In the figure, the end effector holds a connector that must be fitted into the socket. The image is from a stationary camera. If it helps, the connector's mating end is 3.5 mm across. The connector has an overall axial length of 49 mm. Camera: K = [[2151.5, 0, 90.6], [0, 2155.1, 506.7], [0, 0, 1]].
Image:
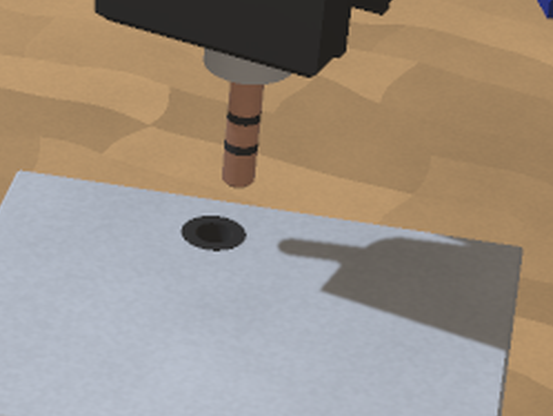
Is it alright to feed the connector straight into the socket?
No. Shift the connector 0.0021 m left and 0.0009 m away from the camera. Then push it straight in.
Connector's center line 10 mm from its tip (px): [245, 97]
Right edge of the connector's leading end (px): [249, 183]
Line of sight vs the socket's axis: 58.2 degrees
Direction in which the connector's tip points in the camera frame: [-0.04, 0.77, 0.63]
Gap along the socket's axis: 0.0071 m
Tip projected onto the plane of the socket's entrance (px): [232, 239]
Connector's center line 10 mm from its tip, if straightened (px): [245, 97]
